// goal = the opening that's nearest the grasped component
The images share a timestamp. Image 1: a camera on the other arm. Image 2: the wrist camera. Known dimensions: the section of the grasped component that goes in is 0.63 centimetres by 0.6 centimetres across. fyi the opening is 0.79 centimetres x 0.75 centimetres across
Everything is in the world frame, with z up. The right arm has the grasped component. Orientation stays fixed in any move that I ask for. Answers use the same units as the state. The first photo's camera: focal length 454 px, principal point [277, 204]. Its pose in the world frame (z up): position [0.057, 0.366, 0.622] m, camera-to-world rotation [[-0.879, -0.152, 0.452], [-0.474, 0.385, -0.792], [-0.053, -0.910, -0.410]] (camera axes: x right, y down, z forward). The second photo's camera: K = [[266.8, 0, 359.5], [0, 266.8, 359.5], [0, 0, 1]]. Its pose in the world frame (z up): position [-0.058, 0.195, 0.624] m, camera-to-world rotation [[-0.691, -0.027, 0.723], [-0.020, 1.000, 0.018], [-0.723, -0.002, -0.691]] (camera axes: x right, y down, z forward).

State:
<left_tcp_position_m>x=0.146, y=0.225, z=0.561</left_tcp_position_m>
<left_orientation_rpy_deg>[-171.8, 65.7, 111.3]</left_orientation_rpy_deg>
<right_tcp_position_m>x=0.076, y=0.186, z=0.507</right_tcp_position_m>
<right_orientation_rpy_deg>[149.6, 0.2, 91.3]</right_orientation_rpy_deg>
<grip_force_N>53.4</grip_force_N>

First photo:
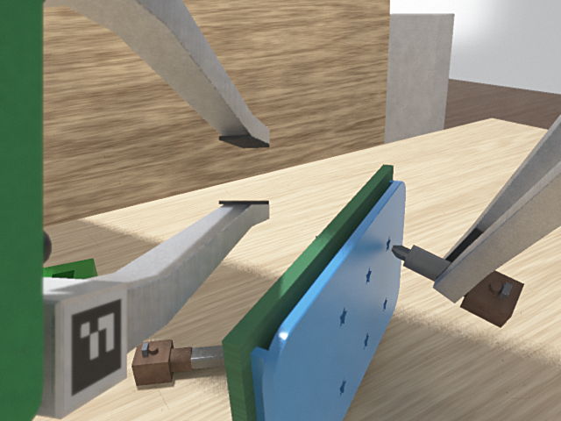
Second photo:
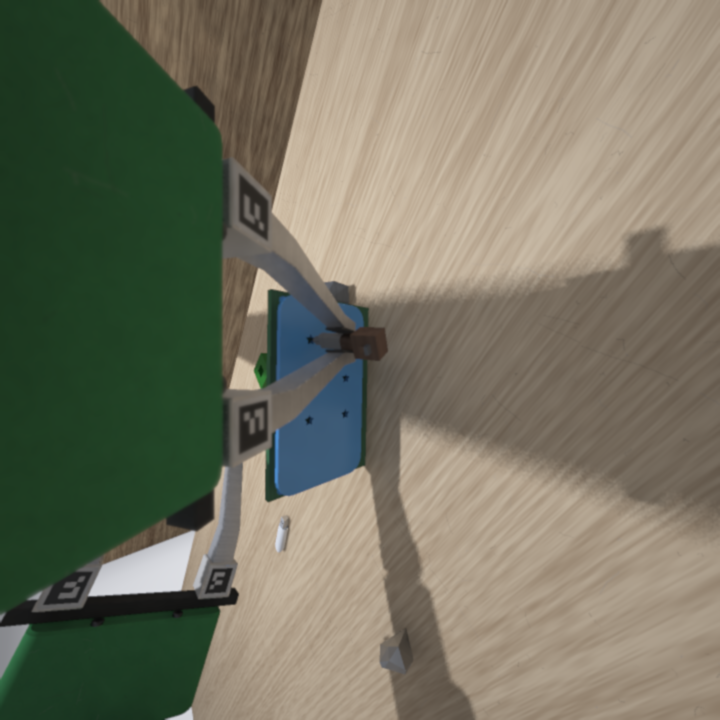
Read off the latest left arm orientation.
[-171.8, 65.7, 111.3]
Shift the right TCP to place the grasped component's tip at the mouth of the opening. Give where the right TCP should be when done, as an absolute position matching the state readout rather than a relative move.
x=0.078, y=0.186, z=0.508
